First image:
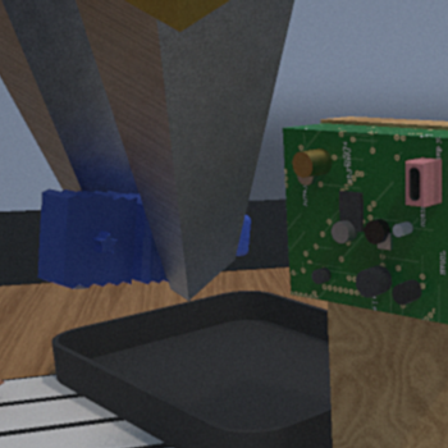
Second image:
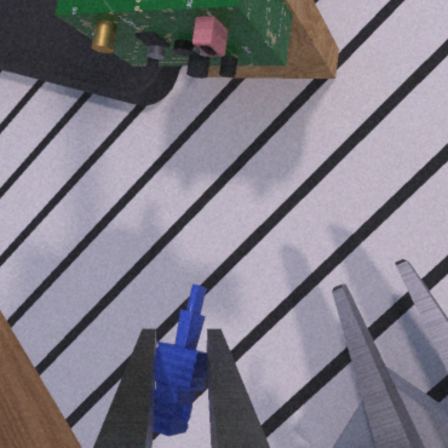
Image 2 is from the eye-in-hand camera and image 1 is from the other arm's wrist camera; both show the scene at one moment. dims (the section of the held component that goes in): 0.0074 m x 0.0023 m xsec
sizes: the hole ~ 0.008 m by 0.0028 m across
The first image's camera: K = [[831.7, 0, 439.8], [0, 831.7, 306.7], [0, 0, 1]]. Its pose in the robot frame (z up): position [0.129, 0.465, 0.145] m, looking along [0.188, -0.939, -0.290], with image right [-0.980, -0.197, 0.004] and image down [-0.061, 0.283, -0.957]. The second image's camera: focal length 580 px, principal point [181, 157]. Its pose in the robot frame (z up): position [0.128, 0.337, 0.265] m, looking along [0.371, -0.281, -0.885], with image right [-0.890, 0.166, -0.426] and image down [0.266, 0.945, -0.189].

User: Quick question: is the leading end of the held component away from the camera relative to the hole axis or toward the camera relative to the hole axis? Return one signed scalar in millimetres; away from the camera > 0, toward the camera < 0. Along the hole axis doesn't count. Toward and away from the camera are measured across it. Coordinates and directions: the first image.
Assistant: -7
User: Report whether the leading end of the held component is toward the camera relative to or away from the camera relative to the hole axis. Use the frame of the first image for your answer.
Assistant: Toward
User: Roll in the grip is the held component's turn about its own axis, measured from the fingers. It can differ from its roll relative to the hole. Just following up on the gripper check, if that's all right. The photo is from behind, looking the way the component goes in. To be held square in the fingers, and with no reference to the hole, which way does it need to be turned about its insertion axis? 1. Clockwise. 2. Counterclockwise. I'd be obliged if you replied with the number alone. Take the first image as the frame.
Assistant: 1
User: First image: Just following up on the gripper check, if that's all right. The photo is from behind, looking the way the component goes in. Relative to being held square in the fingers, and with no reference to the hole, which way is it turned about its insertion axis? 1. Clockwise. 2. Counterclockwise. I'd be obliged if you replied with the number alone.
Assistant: 2
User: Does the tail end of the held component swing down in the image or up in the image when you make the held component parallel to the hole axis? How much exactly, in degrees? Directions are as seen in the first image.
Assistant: Down, 9 deg
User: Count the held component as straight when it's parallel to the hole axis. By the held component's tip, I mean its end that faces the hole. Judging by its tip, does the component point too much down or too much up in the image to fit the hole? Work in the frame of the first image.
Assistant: down
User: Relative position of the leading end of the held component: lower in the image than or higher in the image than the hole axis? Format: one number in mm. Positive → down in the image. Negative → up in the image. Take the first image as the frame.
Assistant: +2
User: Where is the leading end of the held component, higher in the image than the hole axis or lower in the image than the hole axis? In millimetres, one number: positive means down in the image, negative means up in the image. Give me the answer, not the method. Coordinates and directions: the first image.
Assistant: +2
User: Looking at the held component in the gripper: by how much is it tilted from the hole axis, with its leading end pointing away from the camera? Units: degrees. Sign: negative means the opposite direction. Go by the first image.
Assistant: +1
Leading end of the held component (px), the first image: [245, 235]
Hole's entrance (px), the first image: [414, 184]
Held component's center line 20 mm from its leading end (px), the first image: [155, 236]
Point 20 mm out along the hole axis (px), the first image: [368, 194]
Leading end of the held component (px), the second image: [199, 286]
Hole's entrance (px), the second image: [208, 50]
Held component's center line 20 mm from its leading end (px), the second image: [182, 359]
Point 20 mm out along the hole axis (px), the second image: [199, 114]
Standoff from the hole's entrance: 69 mm
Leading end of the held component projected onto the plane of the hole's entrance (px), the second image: [232, 50]
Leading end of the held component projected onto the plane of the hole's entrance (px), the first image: [440, 187]
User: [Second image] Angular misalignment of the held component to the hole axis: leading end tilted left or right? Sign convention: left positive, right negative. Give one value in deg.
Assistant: -5
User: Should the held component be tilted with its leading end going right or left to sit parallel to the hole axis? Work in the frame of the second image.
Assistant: Left
